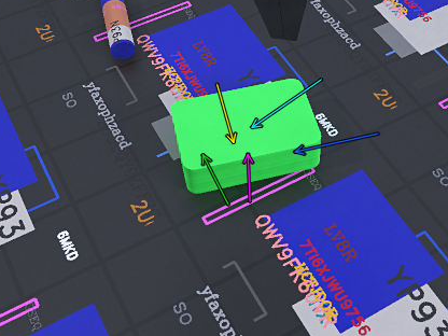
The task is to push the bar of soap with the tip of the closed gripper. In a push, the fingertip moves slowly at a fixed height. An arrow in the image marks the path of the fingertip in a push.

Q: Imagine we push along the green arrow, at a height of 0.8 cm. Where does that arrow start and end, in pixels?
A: From (228, 204) to (202, 154)

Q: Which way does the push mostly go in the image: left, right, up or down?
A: up

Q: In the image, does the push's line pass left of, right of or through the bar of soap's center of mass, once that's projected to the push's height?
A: Left of it

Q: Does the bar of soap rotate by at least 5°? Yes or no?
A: Yes
